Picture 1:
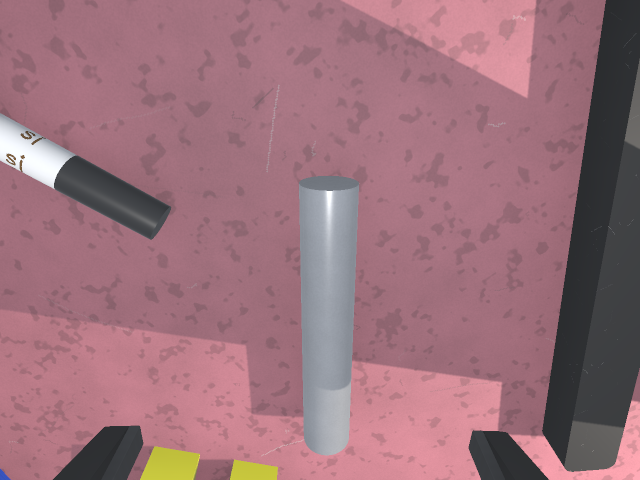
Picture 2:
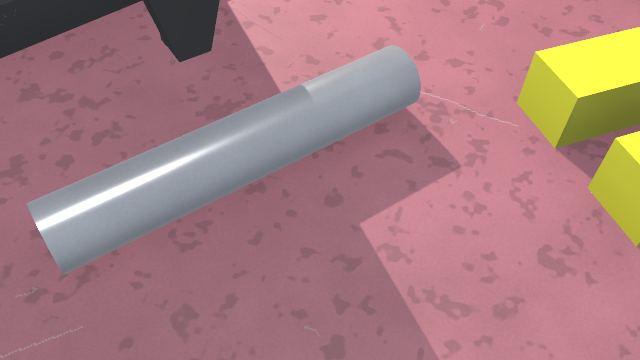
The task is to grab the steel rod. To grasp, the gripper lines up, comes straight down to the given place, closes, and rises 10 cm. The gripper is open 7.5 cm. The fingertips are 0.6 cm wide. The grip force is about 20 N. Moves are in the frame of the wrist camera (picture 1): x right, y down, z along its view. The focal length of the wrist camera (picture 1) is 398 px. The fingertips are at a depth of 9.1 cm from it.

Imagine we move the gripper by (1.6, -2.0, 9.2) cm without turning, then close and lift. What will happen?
It's held firmly, and lifts cleanly.
